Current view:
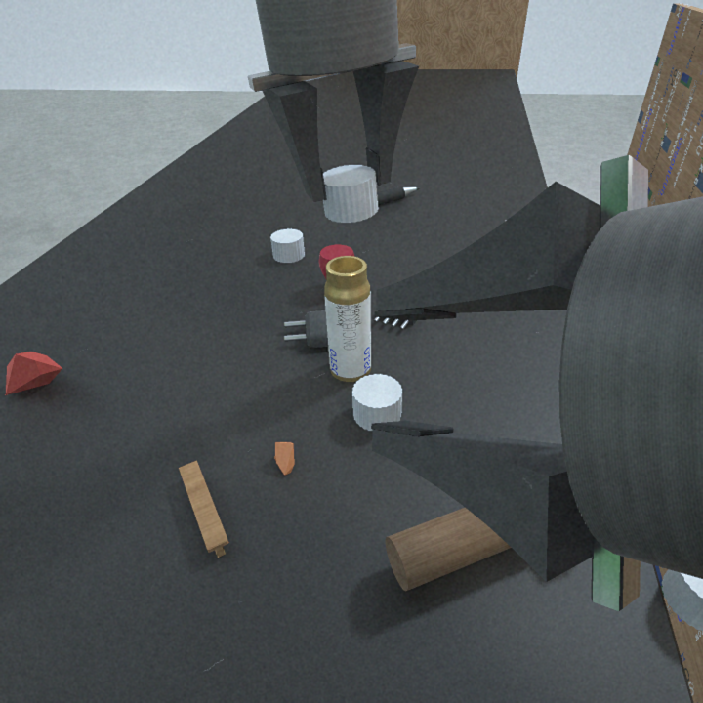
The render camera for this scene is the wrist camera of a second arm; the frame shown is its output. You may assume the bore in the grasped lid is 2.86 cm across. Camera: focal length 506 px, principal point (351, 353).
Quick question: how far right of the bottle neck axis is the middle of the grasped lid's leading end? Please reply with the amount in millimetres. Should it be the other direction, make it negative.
4.5

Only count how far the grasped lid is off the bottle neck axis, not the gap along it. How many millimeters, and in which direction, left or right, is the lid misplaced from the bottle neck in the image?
4.5 mm, right

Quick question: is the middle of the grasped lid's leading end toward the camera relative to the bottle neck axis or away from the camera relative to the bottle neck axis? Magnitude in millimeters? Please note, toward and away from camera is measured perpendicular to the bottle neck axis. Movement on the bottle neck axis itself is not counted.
away, 2.9 mm

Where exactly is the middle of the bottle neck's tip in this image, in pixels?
(346, 265)

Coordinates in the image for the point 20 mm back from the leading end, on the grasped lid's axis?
(347, 178)

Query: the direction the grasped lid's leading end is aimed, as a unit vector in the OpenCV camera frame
[0.11, 0.76, 0.64]

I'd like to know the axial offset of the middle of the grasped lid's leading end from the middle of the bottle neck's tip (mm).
35.8 mm

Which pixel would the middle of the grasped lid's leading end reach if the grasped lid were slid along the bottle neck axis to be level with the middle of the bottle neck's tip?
(353, 262)

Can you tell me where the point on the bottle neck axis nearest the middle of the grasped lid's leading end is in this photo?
(344, 212)

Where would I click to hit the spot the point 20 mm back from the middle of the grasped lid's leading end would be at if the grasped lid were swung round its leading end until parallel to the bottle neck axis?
(350, 177)

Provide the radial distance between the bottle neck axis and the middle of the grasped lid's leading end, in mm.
5.4 mm
